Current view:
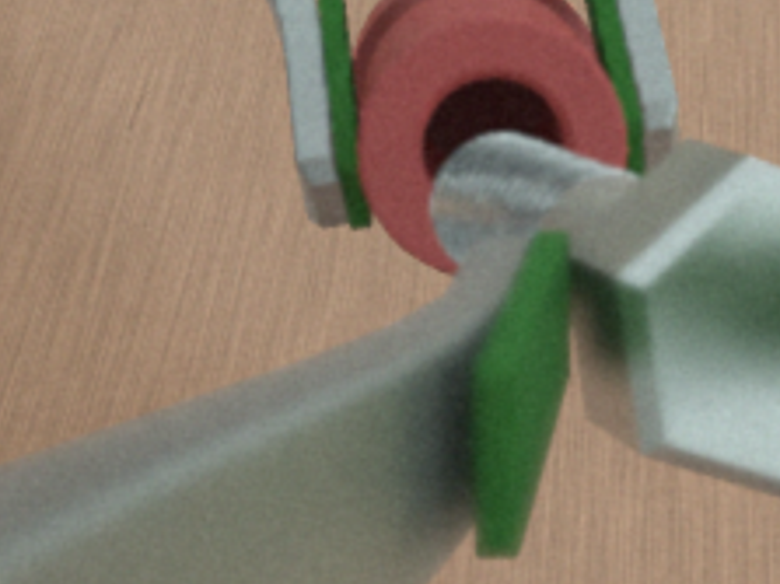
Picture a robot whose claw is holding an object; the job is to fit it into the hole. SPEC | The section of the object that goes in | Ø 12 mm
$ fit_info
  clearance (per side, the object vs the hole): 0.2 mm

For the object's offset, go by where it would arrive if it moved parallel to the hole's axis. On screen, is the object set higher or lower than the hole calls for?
lower
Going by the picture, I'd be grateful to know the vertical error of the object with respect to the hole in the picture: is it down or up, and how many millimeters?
Down, 2.7 mm
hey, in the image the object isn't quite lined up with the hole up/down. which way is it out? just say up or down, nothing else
down
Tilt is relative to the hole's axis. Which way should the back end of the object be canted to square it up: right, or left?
It should be canted left.
